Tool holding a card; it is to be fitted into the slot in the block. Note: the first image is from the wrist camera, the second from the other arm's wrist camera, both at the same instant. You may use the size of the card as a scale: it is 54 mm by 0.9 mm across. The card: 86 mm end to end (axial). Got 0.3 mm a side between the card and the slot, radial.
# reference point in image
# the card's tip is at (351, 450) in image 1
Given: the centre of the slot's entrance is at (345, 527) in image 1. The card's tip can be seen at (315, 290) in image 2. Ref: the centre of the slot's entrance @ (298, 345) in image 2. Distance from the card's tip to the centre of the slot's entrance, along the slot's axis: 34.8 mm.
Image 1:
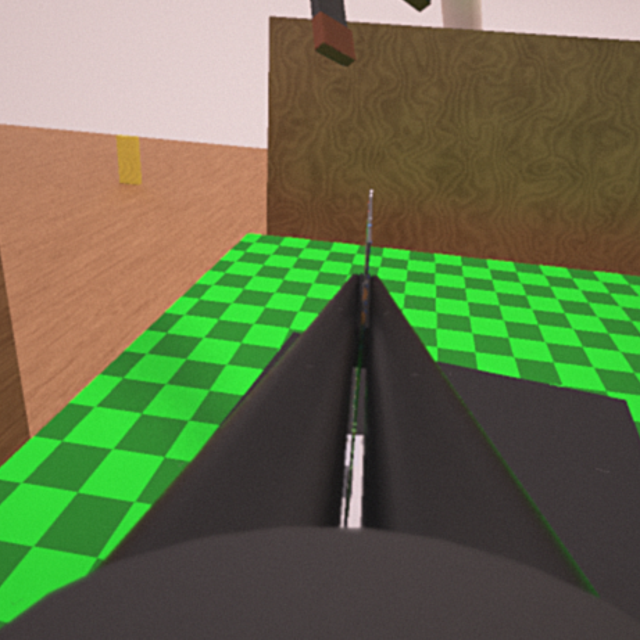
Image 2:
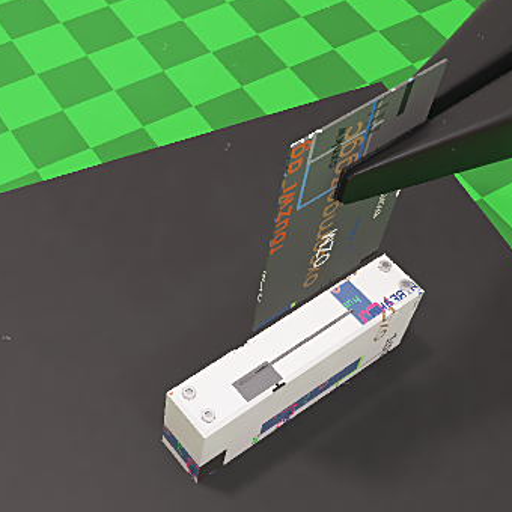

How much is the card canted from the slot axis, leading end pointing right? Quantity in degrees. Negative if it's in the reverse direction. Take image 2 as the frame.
0

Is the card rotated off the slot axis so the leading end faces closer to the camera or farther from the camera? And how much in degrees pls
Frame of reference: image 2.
1° farther
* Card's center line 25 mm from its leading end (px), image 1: (356, 388)
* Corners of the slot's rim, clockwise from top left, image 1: (346, 471), (350, 471), (343, 601), (338, 600)
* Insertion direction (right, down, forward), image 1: [-0.07, 0.95, 0.31]
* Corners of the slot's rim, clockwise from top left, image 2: (240, 381), (350, 308), (353, 311), (242, 384)
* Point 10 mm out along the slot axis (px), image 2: (302, 331)
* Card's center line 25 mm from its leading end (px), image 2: (329, 245)
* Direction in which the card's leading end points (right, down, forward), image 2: [-0.01, 0.55, 0.84]
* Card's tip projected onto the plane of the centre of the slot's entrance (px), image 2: (298, 345)
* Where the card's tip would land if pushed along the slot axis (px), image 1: (345, 528)

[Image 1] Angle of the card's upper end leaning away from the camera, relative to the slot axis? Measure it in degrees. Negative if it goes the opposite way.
1
